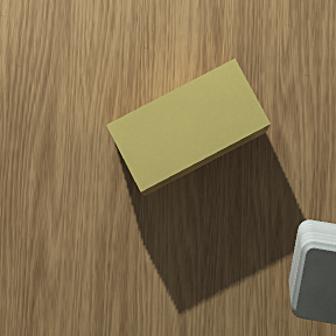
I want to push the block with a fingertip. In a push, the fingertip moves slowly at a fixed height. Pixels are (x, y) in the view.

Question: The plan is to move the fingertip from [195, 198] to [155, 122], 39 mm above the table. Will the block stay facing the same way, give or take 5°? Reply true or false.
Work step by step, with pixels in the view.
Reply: In the view, it goes mostly up.
The center of mass is at [188, 128].
The push's line passes left of the center of mass.
Pushing up, left of the center of mass, turns it clockwise.
Answer: false
